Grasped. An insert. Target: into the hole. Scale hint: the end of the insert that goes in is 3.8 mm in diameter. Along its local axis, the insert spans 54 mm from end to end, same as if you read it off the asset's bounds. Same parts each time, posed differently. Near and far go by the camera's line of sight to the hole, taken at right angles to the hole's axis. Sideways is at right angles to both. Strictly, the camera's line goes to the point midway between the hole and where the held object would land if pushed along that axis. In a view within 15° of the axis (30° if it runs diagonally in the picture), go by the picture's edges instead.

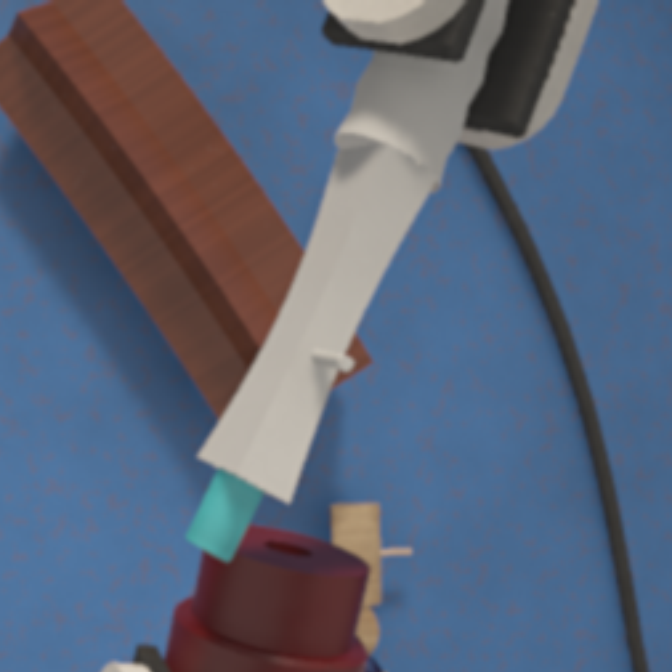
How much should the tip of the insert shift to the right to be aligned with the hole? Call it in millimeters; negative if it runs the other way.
6.4

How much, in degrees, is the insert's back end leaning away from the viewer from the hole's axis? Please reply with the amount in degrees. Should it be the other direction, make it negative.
12

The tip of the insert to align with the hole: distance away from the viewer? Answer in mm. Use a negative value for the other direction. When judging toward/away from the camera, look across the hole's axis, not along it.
14.2

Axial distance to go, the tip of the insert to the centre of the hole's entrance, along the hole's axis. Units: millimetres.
1.7 mm

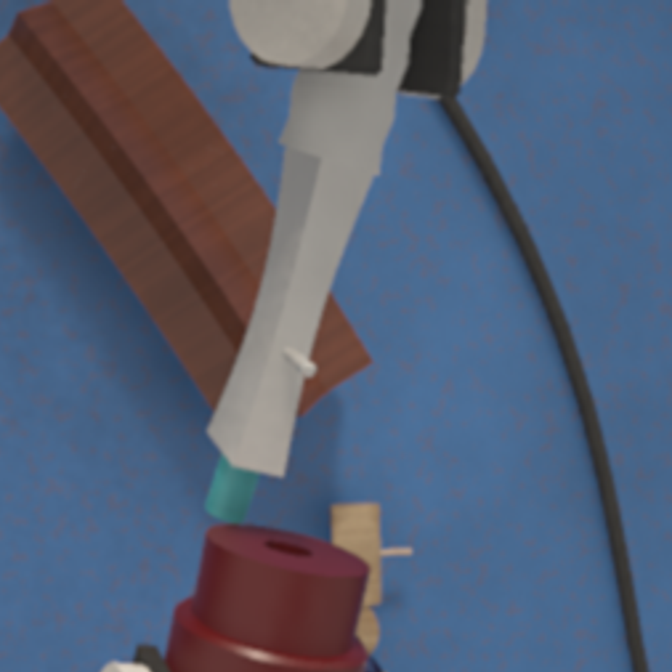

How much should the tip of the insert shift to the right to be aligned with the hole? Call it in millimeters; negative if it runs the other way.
6.1

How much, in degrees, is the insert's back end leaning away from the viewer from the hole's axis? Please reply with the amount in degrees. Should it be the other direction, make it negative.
-7

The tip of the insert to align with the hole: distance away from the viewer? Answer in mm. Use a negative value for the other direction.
-5.2

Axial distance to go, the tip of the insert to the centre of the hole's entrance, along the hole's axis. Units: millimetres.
0.7 mm
